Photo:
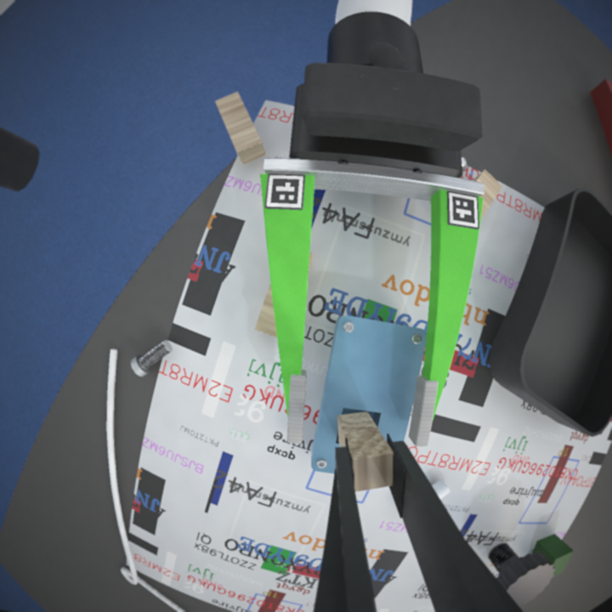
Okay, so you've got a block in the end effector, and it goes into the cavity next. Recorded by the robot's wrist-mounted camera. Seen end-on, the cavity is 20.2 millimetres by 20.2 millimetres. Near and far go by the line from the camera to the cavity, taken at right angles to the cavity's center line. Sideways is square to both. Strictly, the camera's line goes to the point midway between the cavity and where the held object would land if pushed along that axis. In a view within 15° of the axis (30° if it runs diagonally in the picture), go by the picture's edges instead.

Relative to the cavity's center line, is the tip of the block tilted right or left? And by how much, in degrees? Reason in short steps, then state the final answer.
Tip at [353, 427]
30 mm back along its center line: [364, 453]
If it were straight, that would be at [361, 450]
The difference has a component of 2.5 px right
At about 2.38 px/mm, that's 2.5 / 2.38 = 1.1 mm
Its back end leans asin(1.1 / 30) = 2° that way, so its tip points left
=> left, 2°

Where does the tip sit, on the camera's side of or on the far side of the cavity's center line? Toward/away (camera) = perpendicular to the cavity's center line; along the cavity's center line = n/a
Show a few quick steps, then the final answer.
Tip at [353, 427], cavity at [358, 428]
Gap along the axis ≈ 0.9 mm
Pushed straight in, it lands at [352, 426]
Its miss has a component of 3.7 px towards the camera
Scale that way ≈ 1.76 px/mm
Offset = 3.7 / 1.76 = 2.1 mm
=> camera's side

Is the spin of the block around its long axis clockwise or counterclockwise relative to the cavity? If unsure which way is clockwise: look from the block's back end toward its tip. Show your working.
Across its tip, its midline runs from [338, 428] to [367, 425]
Matched to the cavity, that would run from [338, 425] to [367, 428]
So it's rolled about 15° counterclockwise
=> counterclockwise

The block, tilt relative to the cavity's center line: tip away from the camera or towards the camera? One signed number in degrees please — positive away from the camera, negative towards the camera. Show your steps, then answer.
Tip at [353, 427]
30 mm back along its center line: [364, 453]
If it were straight, that would be at [361, 450]
The difference has a component of 4.3 px away from the camera
At about 2.05 px/mm, that's 4.3 / 2.05 = 2.1 mm
Its back end leans asin(2.1 / 30) = 4° that way, so its tip points towards the camera
=> -4

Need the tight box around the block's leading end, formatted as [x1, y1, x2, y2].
[337, 411, 368, 442]

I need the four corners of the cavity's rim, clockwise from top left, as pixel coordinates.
[343, 407], [381, 412], [372, 448], [335, 443]

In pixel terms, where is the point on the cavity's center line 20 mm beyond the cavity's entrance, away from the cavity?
[364, 443]

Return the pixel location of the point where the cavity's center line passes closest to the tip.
[358, 429]

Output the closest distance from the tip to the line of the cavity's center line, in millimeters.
3.1 mm
